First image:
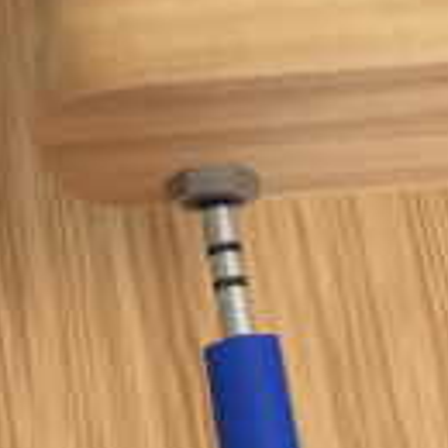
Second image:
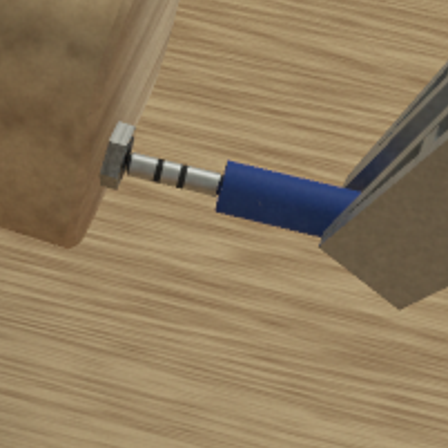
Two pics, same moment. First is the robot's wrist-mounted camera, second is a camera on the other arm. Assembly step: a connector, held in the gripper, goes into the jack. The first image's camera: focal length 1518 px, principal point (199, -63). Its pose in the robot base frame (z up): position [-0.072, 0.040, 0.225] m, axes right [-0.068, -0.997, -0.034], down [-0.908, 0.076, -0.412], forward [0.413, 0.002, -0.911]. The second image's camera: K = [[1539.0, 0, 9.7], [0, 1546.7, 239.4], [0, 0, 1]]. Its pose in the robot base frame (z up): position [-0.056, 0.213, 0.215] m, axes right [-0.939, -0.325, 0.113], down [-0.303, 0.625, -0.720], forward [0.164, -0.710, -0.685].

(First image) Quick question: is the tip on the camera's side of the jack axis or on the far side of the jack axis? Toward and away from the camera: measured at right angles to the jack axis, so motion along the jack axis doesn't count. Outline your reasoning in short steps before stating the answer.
The first image: tip at (216, 206), jack at (213, 201)
The second image: tip at (127, 163), jack at (126, 158)
Let g be the gap along the axis, d the offset away from the first image's camera, and s the offset to the right in the first image
s ≈ 0.3 mm
In the first image it looks 0.5 mm out along the axis: 0.97 g + 0.25 d = 0.5
In the second image it looks 0.6 mm across the axis (down is positive): 0.77 d - 0.64 s = 0.6
Solving: g = 0.3 mm, d = 1.0 mm
Final answer: Far side
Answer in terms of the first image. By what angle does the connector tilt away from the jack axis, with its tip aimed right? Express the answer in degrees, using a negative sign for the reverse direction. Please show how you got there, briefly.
Tip at (216, 206)
20 mm back along its center line: (251, 404)
If it were straight, that would be at (231, 407)
The difference has a component of 20.7 px right
At about 10.23 px/mm, that's 20.7 / 10.23 = 2.0 mm
Its tail end leans asin(2.0 / 20) = 6° that way, so its tip points left
Final answer: -6
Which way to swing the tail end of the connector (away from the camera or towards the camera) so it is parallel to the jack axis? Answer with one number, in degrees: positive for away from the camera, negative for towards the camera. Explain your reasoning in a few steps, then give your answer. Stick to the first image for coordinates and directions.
If it were straight, the connector would be seen about 76° from end-on
It's seen about 76° from end-on
Its tail end leans 76 - 76 = 0°
Final answer: 0
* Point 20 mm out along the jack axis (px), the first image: (228, 403)
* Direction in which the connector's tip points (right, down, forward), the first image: [-0.17, -0.90, 0.41]
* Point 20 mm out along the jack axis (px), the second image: (259, 200)
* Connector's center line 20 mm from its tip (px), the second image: (261, 195)
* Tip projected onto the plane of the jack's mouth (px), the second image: (125, 162)
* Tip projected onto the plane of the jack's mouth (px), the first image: (216, 204)
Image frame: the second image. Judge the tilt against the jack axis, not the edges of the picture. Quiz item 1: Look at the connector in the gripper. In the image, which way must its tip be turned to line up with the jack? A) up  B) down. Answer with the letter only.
A
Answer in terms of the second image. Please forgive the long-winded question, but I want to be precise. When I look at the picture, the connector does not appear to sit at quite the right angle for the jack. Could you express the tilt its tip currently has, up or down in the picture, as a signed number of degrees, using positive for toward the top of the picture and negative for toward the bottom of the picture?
-4°
